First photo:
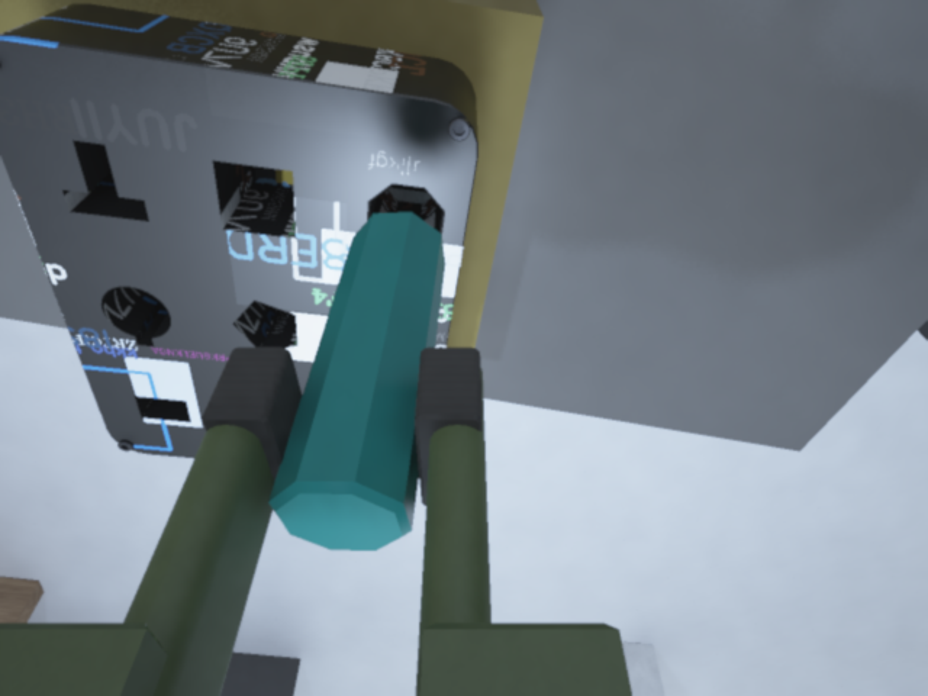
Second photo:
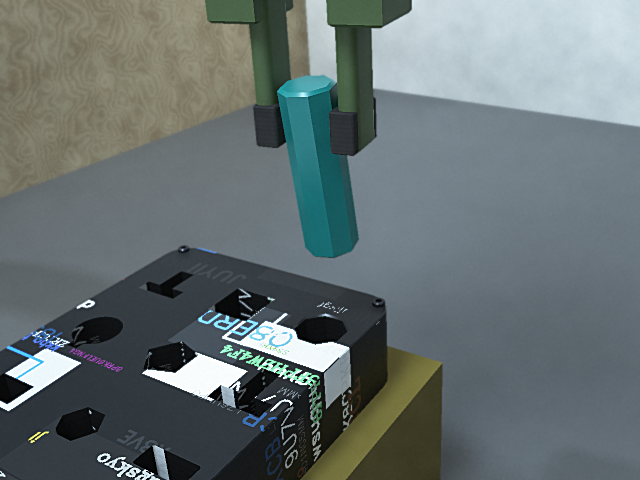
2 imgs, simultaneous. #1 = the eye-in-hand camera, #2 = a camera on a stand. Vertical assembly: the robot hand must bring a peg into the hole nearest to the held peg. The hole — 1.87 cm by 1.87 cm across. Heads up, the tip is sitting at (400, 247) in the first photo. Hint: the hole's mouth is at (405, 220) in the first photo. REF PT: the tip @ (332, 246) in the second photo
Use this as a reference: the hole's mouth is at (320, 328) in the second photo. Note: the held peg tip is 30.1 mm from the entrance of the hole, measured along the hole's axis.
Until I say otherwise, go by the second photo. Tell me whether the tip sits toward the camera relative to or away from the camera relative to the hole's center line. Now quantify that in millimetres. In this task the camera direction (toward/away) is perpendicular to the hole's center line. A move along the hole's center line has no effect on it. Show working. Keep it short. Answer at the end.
The second photo: tip at (332, 246), hole at (320, 328)
The first photo: tip at (400, 247), hole at (405, 220)
Let g be the gap along the axis, d the offset away from the second photo's camera, and s the offset to the right in the second photo
s ≈ 6.2 mm
In the second photo it looks 29.9 mm out along the axis: 0.84 g + 0.54 d - 0.01 s = 29.9
In the first photo it looks 5.6 mm out along the axis: 0.49 g - 0.69 d - 0.53 s = 5.6
Solving: g = 30.2 mm, d = 8.5 mm
Answer: Away, 8.5 mm
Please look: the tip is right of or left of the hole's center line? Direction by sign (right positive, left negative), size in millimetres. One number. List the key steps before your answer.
Tip at (332, 246), hole at (320, 328)
Gap along the axis ≈ 30.1 mm
Pushed straight in, it lands at (336, 315)
Its miss has a component of 16.4 px right
Scale that way ≈ 2.63 px/mm
Offset = 16.4 / 2.63 = 6.2 mm
Answer: 6.2
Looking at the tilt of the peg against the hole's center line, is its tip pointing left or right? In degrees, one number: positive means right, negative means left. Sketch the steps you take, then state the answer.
Tip at (332, 246)
50 mm back along its center line: (311, 118)
If it were straight, that would be at (325, 114)
The difference has a component of 13.7 px left
At about 2.97 px/mm, that's 13.7 / 2.97 = 4.6 mm
Its back end leans asin(4.6 / 50) = 5° that way, so its tip points right
Answer: 5
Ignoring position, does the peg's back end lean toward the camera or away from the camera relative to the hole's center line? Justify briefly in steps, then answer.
If it were straight, the peg would be seen about 63° from end-on
It's seen about 60° from end-on
Its back end leans 63 - 60 = 3° toward the camera, so its tip points away from the camera
Answer: Toward
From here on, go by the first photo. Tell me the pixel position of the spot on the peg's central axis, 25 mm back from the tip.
(382, 331)
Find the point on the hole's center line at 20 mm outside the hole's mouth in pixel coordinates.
(399, 262)
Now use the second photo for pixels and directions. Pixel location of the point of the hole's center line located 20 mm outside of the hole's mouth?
(317, 282)
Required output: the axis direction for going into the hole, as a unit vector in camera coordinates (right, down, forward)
[0.06, 0.90, 0.44]
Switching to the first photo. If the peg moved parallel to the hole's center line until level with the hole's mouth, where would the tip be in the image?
(410, 183)
